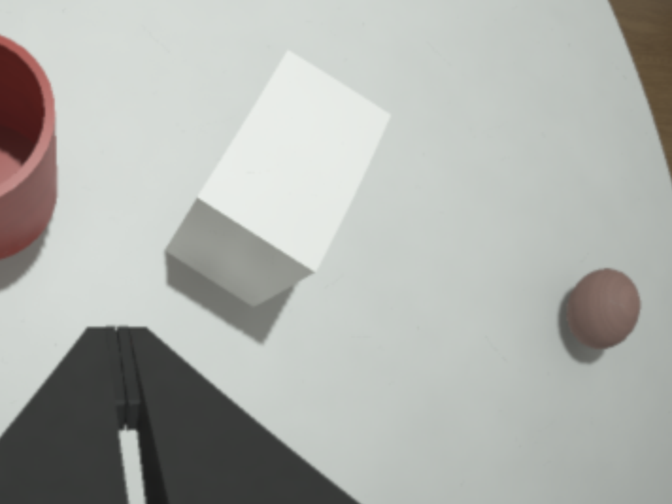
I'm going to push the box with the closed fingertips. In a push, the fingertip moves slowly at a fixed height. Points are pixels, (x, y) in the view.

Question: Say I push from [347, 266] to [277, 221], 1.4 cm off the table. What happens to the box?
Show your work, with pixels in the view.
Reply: In the view, it goes mostly left.
The center of mass is at [272, 188]. Projected to the push's height, it's at [256, 206].
The push's line passes through the center of mass.
Pushing left, through the center of mass, slides it with almost no turn.
Answer: It slides along with almost no turn.
